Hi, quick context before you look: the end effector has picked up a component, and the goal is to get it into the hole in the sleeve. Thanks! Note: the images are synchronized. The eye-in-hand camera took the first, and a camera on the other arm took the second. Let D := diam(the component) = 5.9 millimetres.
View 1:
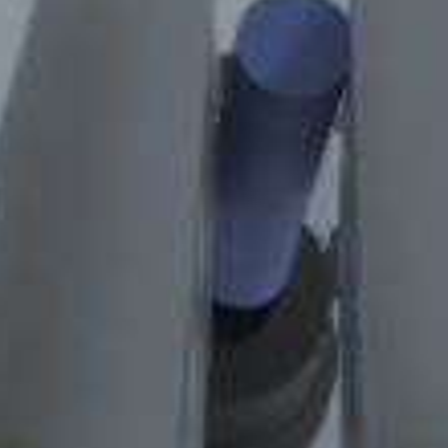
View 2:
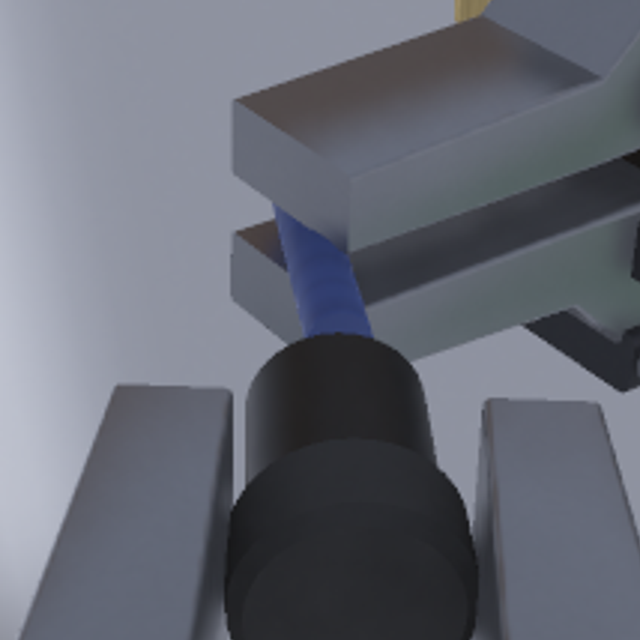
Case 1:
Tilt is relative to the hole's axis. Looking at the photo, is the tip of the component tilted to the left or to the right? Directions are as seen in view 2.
To the right.

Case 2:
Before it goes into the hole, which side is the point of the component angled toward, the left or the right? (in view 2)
It's angled toward the right.

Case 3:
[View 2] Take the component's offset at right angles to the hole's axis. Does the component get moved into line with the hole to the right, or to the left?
left

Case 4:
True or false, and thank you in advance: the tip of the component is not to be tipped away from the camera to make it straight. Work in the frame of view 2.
False

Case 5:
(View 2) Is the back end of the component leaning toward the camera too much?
No

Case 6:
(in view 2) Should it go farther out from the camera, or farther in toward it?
Farther in toward the camera, 1.1 mm.
